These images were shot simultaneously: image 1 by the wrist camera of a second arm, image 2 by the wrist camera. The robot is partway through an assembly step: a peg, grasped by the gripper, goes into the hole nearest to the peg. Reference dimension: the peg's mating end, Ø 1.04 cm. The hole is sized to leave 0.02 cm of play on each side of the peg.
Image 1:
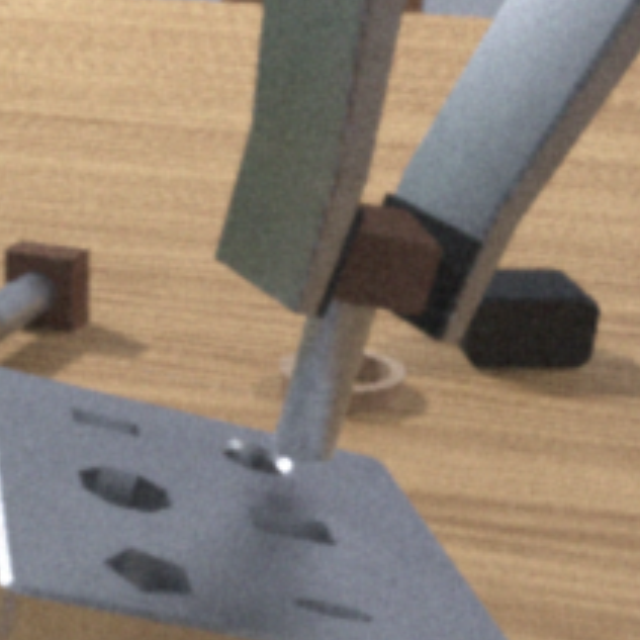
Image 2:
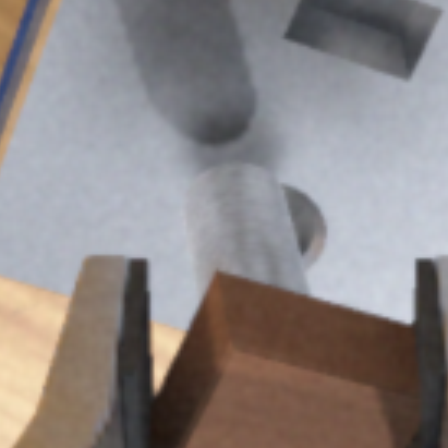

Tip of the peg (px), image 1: [301, 454]
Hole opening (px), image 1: [255, 457]
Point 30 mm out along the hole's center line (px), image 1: [316, 288]
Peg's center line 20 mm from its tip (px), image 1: [333, 340]
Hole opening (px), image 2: [264, 234]
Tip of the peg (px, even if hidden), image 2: [232, 201]
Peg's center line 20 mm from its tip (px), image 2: [259, 319]
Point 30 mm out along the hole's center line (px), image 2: [273, 417]
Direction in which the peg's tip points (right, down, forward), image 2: [-0.14, -0.60, 0.79]
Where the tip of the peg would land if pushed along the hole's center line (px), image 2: [231, 179]
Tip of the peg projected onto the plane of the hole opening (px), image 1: [292, 477]

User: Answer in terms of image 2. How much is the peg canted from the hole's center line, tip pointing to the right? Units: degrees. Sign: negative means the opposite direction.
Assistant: -6

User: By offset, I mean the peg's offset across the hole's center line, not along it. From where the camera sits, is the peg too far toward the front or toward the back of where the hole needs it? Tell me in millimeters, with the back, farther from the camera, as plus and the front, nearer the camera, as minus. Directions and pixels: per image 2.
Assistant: -6.9 mm

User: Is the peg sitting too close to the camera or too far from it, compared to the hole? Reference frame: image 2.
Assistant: Too close

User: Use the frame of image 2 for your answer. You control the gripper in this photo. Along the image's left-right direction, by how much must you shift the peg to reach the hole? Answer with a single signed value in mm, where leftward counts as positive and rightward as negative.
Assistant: -3.1 mm

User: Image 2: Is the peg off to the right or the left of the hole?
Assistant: It's off to the left.

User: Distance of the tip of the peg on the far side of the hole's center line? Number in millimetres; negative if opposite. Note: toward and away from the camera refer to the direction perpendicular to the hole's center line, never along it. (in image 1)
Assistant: -2.9
